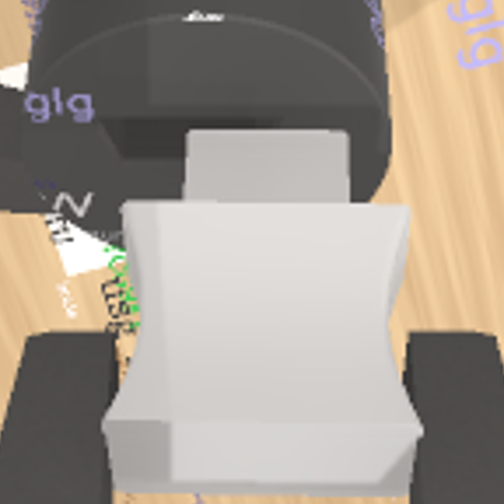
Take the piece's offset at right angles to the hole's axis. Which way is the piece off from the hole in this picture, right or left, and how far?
Right, 7.7 mm
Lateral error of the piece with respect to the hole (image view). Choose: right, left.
Right
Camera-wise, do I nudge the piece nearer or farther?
farther
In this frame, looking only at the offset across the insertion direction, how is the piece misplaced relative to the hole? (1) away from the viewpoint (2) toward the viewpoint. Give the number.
2
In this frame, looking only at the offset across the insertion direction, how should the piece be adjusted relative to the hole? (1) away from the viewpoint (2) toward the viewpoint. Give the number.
1
